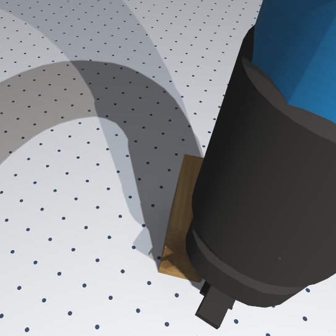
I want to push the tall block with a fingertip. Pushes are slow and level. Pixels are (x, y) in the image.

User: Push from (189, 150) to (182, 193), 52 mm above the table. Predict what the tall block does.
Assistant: It slides, and turns counterclockwise by about 25° (seen from above).

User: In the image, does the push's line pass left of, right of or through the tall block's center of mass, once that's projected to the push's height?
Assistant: Left of it

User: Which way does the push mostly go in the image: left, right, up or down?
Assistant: down
